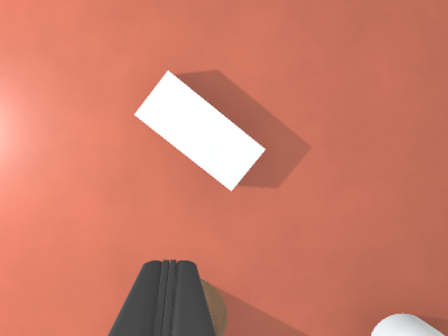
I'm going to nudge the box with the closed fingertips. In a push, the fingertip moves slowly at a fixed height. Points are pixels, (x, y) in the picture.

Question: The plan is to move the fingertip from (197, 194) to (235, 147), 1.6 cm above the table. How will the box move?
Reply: It slides, and turns counterclockwise by about 30° (seen from above).
